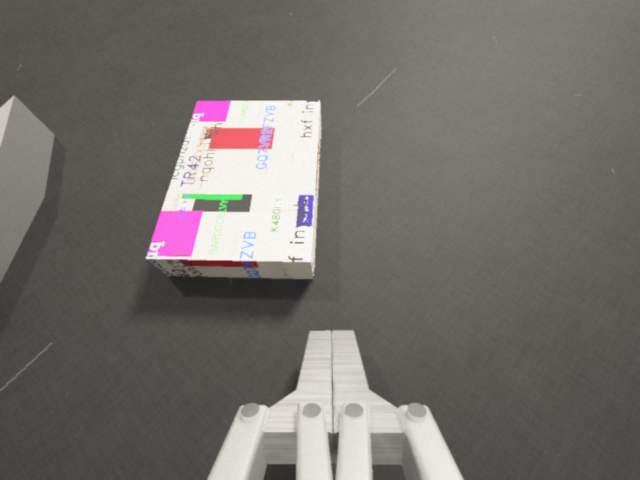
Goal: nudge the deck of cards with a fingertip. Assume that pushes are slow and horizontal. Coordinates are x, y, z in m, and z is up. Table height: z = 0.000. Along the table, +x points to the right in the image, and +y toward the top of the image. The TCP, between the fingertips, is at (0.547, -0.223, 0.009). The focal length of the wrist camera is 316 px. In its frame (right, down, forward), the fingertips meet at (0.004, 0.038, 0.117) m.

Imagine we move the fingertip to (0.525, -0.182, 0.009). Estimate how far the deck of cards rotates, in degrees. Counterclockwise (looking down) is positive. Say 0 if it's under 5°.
0
